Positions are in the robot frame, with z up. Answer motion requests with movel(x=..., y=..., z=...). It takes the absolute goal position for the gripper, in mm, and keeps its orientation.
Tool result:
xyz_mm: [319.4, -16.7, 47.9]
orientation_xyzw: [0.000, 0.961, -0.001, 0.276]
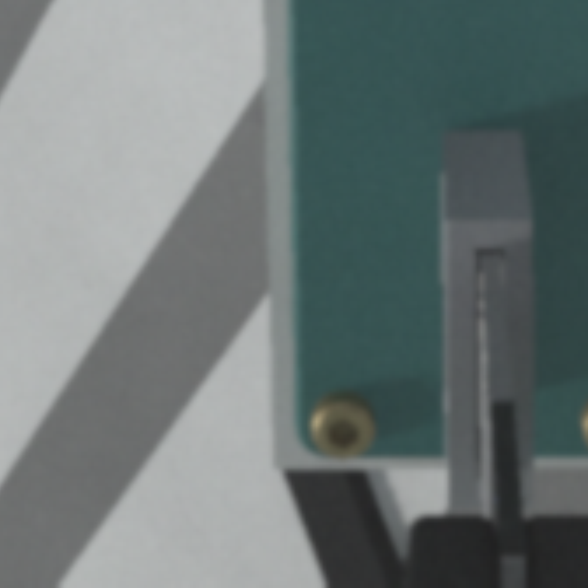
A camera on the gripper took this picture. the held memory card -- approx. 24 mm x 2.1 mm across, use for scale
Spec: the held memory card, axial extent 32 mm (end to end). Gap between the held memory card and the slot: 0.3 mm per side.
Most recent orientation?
[0.000, 0.961, -0.001, 0.276]
